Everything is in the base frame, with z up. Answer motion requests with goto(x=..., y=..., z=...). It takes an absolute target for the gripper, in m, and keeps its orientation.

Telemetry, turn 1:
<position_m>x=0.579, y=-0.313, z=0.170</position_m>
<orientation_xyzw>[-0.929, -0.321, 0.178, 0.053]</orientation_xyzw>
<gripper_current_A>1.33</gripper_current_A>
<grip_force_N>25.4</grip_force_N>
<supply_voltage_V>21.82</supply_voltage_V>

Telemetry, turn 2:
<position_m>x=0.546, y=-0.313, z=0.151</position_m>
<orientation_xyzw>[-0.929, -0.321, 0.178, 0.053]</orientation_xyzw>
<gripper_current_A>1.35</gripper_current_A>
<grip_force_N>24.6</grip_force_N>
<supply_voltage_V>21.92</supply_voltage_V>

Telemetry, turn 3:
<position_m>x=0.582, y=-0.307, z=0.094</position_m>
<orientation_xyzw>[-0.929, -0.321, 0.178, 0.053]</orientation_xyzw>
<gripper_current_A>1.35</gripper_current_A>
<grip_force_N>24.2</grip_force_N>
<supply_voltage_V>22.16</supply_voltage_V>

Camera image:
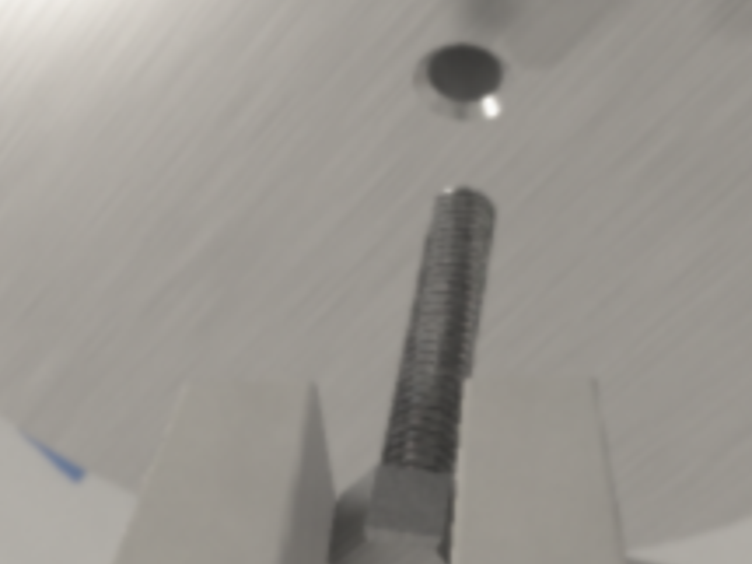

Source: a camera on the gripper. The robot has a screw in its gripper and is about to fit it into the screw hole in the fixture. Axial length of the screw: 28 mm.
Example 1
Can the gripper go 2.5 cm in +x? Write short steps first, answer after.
Now at x=0.582, y=-0.307, z=0.094
Move by x=0.025, y=0.000, z=0.000
x: 0.582 + 0.025 = 0.607
y: -0.307 + 0.000 = -0.307
z: 0.094 + 0.000 = 0.094
Answer: goto(x=0.607, y=-0.307, z=0.094)
